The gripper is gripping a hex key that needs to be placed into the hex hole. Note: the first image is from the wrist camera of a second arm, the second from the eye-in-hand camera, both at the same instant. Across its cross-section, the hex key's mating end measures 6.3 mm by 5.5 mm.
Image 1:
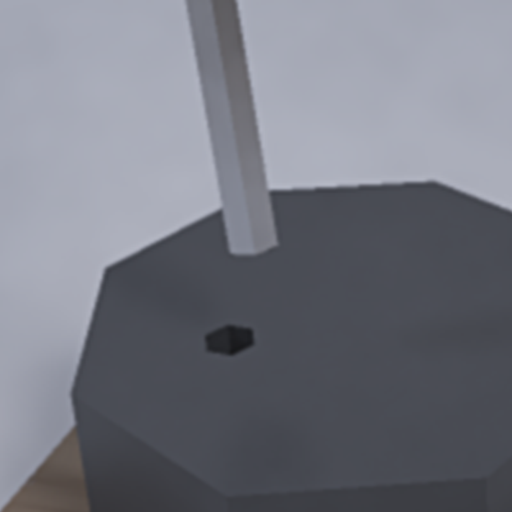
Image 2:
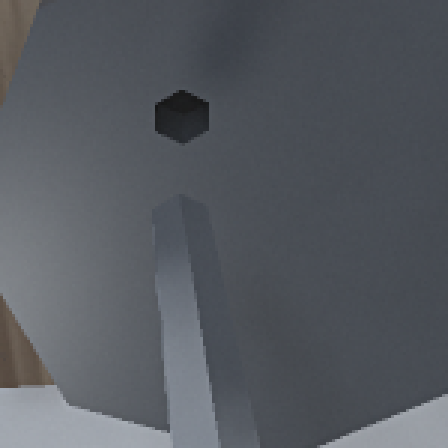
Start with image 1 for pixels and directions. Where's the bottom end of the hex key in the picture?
[253, 247]

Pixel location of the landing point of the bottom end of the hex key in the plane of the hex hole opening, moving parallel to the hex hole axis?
[262, 347]

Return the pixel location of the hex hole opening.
[229, 339]

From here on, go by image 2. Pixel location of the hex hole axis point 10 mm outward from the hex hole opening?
[181, 160]

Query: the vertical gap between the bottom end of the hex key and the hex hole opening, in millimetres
14.2 mm

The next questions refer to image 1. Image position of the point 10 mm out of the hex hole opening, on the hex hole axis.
[222, 270]

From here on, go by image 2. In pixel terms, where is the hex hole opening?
[182, 117]

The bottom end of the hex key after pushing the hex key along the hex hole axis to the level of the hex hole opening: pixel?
[181, 154]

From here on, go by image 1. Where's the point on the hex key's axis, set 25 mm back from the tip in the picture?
[218, 42]

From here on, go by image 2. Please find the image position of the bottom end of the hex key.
[179, 221]

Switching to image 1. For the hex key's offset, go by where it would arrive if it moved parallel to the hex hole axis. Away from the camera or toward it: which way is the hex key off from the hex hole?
toward

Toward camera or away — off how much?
2.4 mm toward the camera.

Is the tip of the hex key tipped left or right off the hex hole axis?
Right

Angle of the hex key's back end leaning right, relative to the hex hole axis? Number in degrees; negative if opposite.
-4

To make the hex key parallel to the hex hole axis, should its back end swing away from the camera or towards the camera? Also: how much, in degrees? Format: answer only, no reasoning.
Towards, 7°

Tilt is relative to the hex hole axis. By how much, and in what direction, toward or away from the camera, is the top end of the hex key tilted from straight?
7° away from the camera

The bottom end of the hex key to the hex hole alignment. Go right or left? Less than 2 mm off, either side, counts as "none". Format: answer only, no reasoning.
Left
